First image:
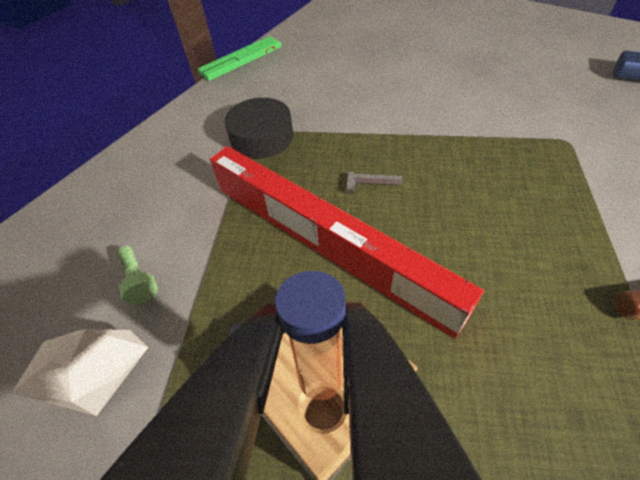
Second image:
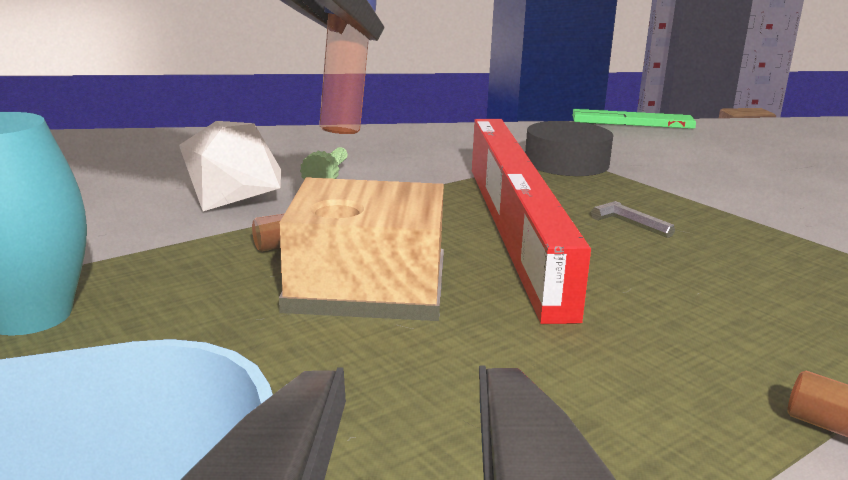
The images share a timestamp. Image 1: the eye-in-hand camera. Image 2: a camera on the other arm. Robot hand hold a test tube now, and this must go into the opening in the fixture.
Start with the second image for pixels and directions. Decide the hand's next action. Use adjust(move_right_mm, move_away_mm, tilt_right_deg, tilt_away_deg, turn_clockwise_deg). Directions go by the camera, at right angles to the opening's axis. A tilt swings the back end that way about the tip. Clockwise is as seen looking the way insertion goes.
adjust(-1.1, -0.1, -5, -4, 0)
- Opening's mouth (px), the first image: (322, 406)
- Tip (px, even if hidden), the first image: (320, 380)
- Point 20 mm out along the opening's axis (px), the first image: (320, 391)
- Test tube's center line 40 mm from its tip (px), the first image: (312, 314)
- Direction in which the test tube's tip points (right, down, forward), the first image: [0.05, 0.69, 0.72]
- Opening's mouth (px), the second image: (337, 208)
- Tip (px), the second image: (339, 130)
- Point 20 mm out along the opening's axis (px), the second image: (336, 156)
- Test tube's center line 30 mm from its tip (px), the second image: (347, 45)
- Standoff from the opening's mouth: 29.9 mm
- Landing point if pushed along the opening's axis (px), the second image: (340, 208)
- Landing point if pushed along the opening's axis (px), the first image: (324, 403)
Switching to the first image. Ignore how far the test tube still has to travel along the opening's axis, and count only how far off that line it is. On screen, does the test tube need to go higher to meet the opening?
No
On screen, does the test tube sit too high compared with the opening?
Yes
